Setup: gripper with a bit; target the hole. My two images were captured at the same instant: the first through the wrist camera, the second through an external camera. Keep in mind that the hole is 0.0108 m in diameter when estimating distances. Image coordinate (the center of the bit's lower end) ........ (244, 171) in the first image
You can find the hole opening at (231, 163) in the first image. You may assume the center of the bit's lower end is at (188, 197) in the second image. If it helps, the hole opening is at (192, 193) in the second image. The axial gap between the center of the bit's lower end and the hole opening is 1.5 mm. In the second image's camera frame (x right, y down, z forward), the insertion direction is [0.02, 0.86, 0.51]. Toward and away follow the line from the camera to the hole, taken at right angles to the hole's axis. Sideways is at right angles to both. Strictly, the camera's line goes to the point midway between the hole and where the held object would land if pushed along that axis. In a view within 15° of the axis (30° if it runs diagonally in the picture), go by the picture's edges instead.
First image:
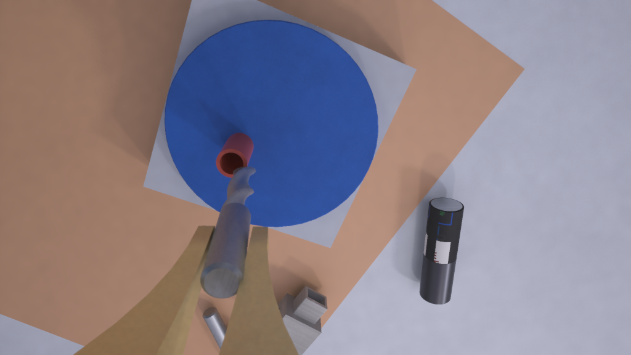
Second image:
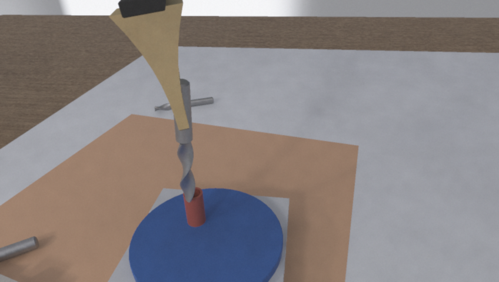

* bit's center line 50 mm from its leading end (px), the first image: (235, 216)
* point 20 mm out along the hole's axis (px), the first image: (223, 180)
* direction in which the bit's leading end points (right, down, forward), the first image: [-0.11, -0.32, 0.94]
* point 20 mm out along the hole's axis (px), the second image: (189, 170)
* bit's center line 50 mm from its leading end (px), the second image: (184, 139)
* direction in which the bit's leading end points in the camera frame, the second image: [-0.05, 0.83, 0.55]
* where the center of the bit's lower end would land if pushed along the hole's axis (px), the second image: (188, 198)
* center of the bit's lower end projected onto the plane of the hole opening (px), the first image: (245, 170)
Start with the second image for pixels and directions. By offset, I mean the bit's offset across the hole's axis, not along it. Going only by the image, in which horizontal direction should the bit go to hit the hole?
Rightward
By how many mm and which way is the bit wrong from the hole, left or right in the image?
3.5 mm left
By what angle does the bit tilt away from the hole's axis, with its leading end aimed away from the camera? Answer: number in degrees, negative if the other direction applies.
+4
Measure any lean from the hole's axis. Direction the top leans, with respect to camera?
Toward the camera.
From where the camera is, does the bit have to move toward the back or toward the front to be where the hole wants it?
back
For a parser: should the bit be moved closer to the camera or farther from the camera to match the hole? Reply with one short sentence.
It should be moved farther from the camera.
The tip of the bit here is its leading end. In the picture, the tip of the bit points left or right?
left
